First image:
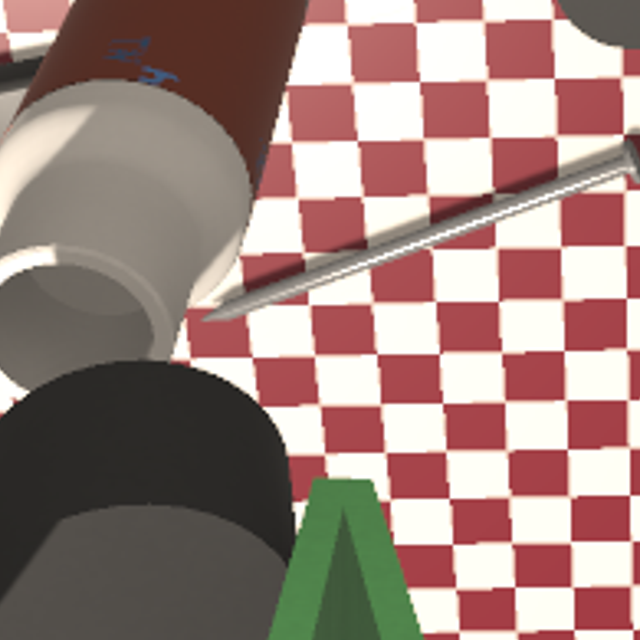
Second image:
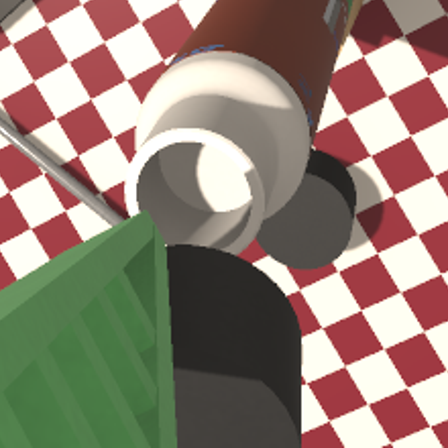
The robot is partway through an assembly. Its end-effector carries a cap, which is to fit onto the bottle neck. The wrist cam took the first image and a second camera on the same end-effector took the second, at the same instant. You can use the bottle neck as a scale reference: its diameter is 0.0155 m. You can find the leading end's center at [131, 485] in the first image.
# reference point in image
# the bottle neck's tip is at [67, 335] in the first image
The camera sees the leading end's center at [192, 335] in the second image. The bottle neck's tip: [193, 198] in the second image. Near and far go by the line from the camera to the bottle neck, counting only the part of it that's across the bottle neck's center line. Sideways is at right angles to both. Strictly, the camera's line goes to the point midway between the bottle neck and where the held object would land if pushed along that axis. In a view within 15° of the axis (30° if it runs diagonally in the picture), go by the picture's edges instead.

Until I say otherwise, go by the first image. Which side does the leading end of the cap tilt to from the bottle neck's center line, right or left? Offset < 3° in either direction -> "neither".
left
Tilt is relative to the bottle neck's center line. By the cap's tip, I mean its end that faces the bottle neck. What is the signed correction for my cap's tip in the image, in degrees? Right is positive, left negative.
11°
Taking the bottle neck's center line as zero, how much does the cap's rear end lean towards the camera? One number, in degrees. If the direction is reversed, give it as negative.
5
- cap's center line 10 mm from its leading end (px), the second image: [180, 416]
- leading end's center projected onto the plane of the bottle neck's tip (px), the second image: [219, 264]
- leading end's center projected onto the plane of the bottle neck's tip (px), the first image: [173, 346]
